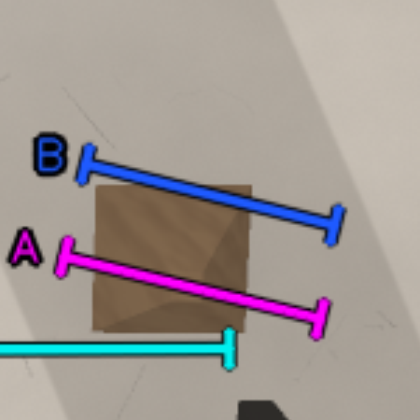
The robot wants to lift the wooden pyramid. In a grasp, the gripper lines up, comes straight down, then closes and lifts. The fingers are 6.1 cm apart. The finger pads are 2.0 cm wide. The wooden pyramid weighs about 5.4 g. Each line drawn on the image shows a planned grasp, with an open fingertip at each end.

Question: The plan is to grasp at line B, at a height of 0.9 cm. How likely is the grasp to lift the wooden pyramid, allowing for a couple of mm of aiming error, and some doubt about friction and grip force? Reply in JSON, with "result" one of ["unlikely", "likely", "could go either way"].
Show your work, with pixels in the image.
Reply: Open fingertips: [85, 164] and [334, 225]
Way in: clear.
The fingers overlap it by 0.2 cm from their tips.
They meet a corner or a slope.
That's too steep for friction to hold.
Answer: {"result": "unlikely"}
